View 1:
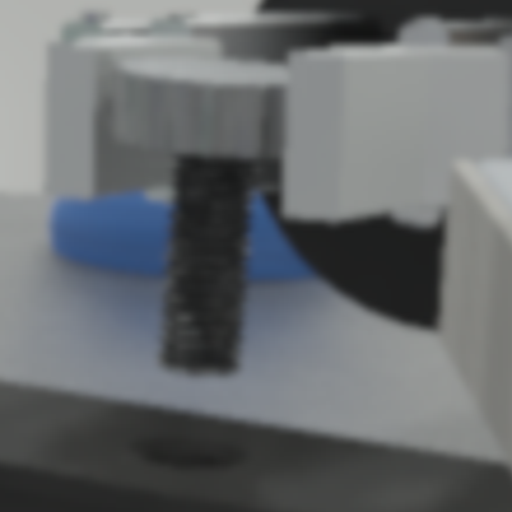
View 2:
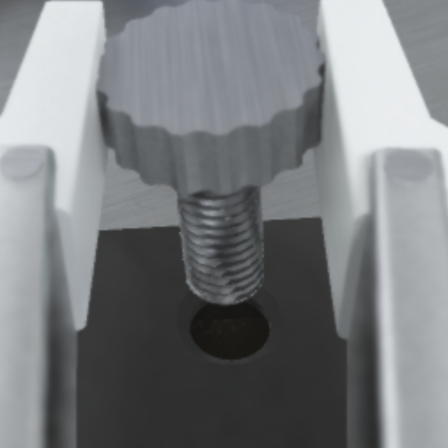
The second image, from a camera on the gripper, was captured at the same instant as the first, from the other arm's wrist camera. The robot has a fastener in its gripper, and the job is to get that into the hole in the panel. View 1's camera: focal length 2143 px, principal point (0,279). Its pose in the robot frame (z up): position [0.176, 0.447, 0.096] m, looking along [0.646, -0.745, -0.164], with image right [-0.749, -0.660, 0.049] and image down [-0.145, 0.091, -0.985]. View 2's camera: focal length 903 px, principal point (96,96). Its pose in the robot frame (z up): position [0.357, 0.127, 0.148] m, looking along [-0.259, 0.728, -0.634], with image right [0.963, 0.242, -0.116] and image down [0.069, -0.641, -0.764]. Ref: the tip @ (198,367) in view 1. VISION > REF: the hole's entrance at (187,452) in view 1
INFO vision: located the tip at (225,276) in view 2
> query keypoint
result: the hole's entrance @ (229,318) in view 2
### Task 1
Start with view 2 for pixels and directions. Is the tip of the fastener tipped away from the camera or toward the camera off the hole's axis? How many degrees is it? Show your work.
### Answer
If it were straight, the fastener would be seen about 39° from end-on
It's seen about 41° from end-on
Its tail end leans 41 - 39 = 2° away from the camera, so its tip points toward the camera
Answer: Toward, 2°

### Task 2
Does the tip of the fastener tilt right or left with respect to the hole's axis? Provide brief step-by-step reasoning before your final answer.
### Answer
Tip at (225,276)
30 mm back along its center line: (212,124)
If it were straight, that would be at (219,128)
The difference has a component of 6.6 px left
At about 7.72 px/mm, that's 6.6 / 7.72 = 0.9 mm
Its tail end leans asin(0.9 / 30) = 2° that way, so its tip points right
Answer: Right

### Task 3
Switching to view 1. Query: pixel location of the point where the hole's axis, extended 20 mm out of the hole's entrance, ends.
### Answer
(197,308)

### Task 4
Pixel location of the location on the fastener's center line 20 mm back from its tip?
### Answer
(209,222)

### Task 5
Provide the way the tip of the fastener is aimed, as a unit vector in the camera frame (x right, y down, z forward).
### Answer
[-0.06, 0.98, 0.21]

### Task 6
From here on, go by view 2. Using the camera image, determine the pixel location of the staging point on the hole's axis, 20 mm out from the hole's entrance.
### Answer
(225,235)

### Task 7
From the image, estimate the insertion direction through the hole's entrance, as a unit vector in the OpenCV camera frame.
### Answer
[0.12, 0.76, 0.63]

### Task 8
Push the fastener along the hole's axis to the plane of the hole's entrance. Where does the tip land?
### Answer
(227,323)

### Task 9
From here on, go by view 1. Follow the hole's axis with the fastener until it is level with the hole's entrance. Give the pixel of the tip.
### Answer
(193,452)
